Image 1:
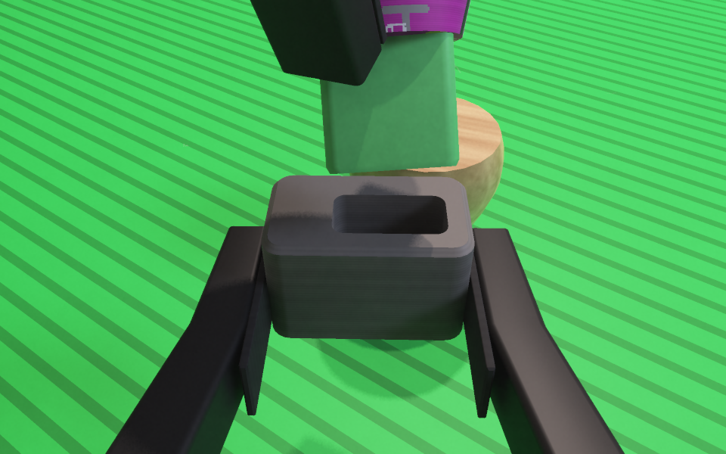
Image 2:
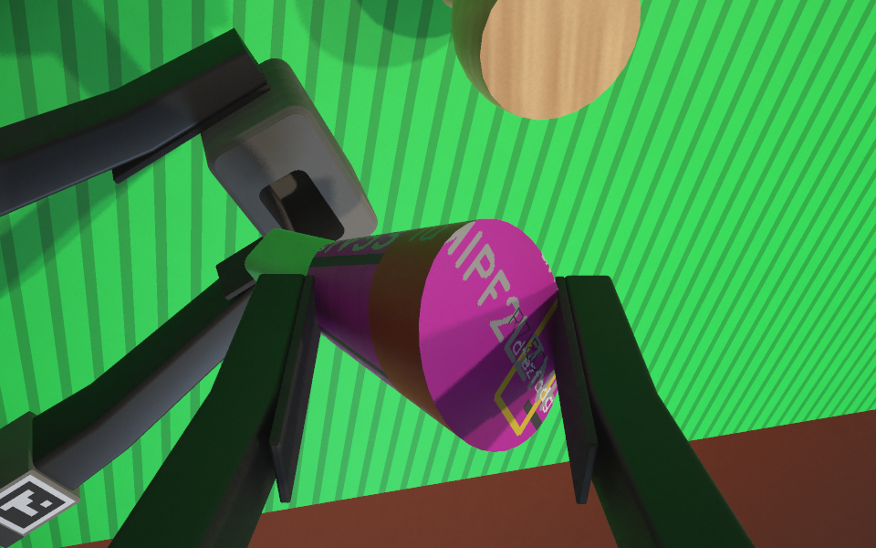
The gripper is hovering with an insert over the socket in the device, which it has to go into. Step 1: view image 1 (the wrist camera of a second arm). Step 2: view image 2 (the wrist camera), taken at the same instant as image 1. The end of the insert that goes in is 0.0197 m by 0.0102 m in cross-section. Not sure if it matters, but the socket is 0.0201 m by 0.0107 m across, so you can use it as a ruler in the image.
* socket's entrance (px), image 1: (389, 213)
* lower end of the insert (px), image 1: (393, 169)
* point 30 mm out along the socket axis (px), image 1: (394, 54)
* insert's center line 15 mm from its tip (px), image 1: (386, 69)
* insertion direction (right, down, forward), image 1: [0.00, 0.76, 0.65]
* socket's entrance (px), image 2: (303, 214)
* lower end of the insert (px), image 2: (285, 277)
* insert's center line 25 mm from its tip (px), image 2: (374, 304)
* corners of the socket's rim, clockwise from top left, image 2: (254, 193), (302, 165), (348, 233), (304, 258)
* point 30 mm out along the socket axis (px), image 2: (338, 309)
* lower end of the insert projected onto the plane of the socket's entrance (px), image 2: (271, 232)
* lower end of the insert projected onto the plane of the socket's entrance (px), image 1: (390, 242)

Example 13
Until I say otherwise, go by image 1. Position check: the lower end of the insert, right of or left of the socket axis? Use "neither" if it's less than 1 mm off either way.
neither

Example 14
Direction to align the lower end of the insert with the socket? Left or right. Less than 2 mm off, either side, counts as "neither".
neither

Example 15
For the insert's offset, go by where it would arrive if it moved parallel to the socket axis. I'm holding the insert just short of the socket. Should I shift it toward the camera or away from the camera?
I should shift it away from the camera.

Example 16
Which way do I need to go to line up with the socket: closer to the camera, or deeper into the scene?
Deeper into the scene.

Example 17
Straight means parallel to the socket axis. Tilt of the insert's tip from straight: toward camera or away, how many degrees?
Toward, 35°

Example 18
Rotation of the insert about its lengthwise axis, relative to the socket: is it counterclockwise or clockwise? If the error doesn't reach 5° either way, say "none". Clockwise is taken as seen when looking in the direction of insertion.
none

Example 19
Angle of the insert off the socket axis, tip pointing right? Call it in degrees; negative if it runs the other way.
6

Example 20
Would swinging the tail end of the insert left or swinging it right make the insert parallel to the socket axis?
right

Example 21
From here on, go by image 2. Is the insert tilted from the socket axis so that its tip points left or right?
left

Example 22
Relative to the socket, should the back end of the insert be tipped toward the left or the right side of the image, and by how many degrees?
Toward the left side, 32 degrees
